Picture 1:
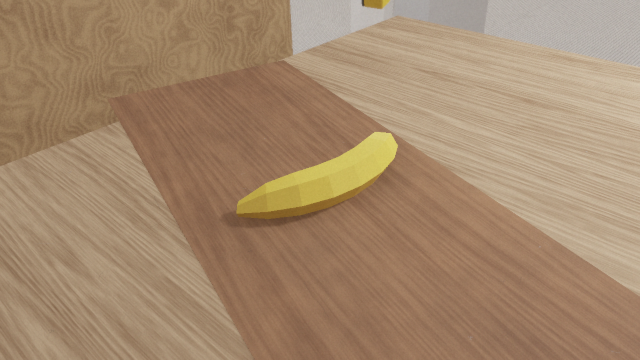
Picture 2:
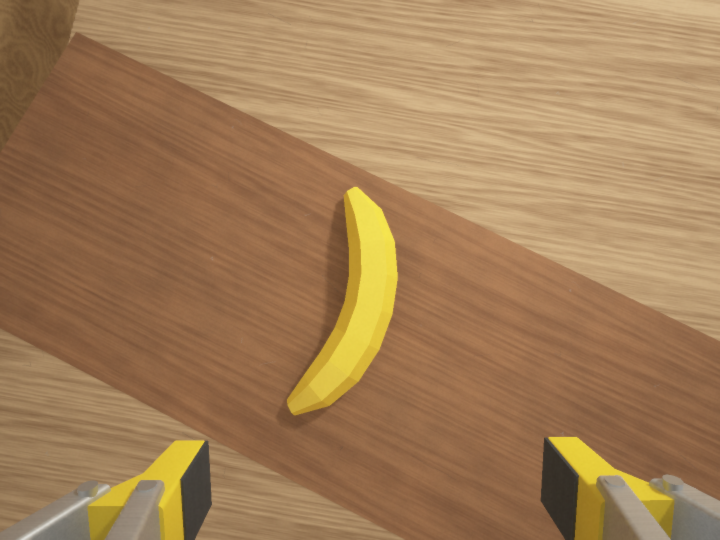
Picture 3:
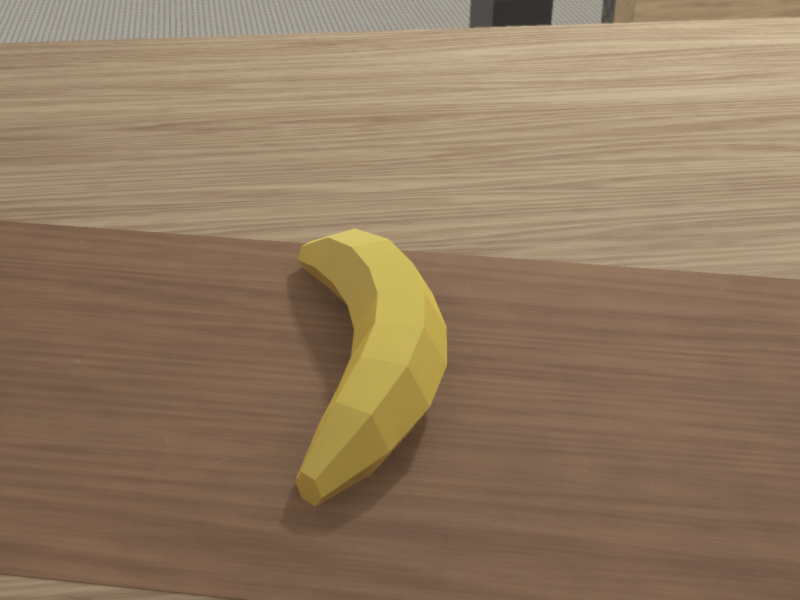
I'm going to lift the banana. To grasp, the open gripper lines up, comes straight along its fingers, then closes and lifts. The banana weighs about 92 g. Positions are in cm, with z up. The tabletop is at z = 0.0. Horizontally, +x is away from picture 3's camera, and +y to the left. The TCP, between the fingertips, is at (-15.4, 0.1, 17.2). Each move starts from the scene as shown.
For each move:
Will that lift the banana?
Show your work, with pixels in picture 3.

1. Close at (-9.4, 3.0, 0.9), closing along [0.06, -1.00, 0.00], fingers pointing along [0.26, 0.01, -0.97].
Open fingertips: (224, 339) and (512, 335)
Their height above the table: 0.9 cm
Way in: clear.
The fingers overlap it by 2.4 cm from their tips.
Width at the pads: 3.5 cm
Once gripped, the pads press on it head-on.
Weight: about 92 g
Center of mass: (378, 331)
The pads can hold that.
Answer: Yes

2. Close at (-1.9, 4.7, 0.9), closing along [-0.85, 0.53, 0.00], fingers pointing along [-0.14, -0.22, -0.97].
Open fingertips: (255, 296) and (399, 202)
Their height above the table: 0.9 cm
Way in: clear.
The fingers overlap it by 1.0 cm from their tips.
They meet a corner or a slope.
That's too steep for friction to hold.
Answer: No

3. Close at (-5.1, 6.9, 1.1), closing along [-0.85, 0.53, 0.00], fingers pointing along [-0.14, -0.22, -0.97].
Open fingertips: (186, 333) and (350, 228)
Their height above the table: 1.1 cm
Way in: clear.
The fingers overlap it by 0.8 cm from their tips.
They meet a corner or a slope.
That's too steep for friction to hold.
Answer: No

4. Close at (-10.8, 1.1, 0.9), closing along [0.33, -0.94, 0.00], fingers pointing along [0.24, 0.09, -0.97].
Open fingertips: (276, 382) and (555, 333)
Their height above the table: 0.9 cm
Way in: clear.
The fingers overlap it by 2.3 cm from their tips.
Width at the pads: 4.1 cm
Once gripped, the pads press on it about 5° from head-on.
Weight: about 92 g
Center of mass: (378, 331)
The pads can hold that.
Answer: Yes

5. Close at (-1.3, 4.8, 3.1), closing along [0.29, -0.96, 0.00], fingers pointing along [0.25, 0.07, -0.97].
Open fingertips: (205, 205) and (452, 180)
Their height above the table: 3.1 cm
Way in: clear.
Between the pads: nothing. They close 1.5 cm to the side of it.
Answer: No
